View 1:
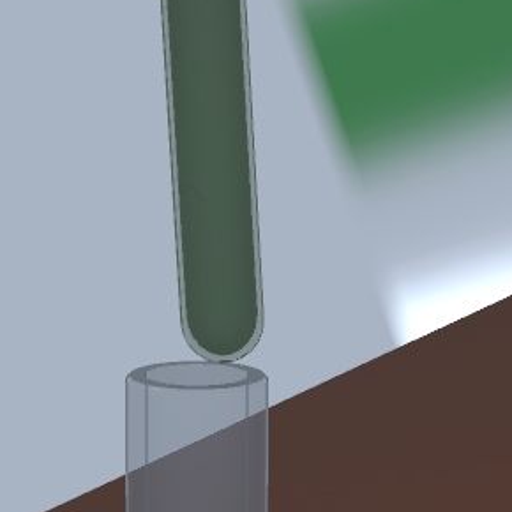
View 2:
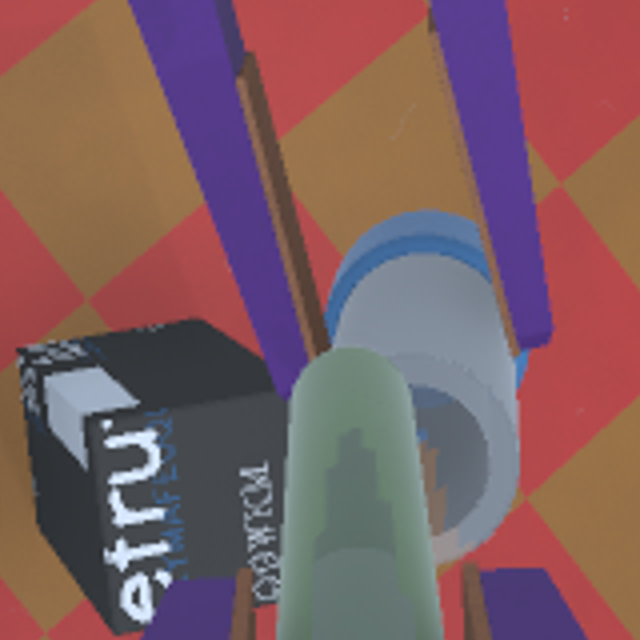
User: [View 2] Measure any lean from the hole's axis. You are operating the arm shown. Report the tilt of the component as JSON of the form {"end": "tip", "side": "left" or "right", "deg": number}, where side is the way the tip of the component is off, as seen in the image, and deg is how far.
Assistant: {"end": "tip", "side": "left", "deg": 3.6}

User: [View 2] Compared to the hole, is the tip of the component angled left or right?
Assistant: Left.

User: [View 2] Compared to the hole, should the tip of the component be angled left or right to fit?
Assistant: Right.

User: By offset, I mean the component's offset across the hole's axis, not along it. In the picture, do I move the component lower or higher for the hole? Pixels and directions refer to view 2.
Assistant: Move it lower in the picture.

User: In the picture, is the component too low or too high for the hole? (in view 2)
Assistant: It's too high in the picture.

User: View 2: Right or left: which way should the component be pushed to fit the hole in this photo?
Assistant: It should be pushed to the right.

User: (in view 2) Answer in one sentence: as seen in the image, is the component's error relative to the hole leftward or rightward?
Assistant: Its error is leftward.
